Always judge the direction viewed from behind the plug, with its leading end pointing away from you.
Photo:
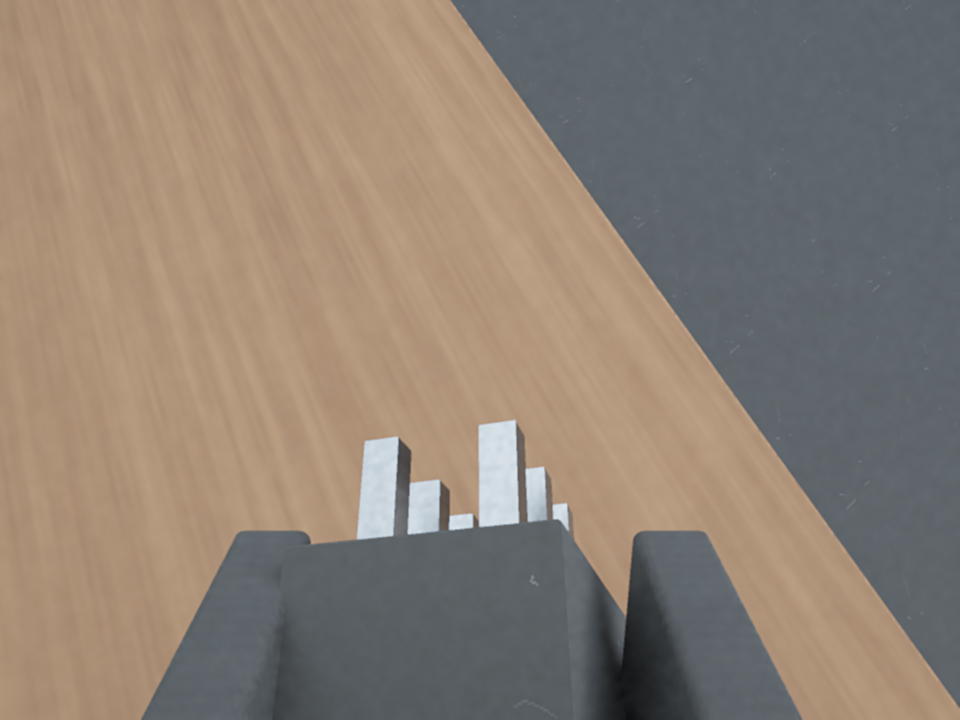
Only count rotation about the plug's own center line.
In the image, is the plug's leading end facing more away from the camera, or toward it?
away

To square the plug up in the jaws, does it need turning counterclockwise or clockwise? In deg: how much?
18° clockwise
